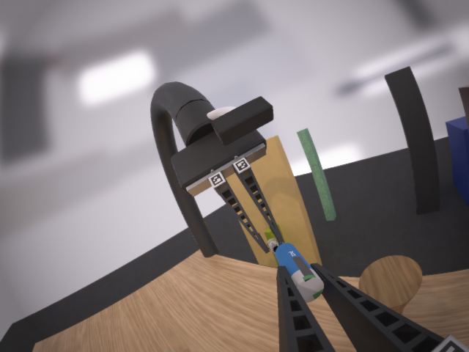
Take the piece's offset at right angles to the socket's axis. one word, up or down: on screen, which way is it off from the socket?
up
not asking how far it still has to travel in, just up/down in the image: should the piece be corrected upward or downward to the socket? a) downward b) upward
a
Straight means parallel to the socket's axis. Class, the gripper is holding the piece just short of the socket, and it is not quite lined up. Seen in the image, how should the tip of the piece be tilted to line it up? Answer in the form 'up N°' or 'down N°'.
down 9.4°
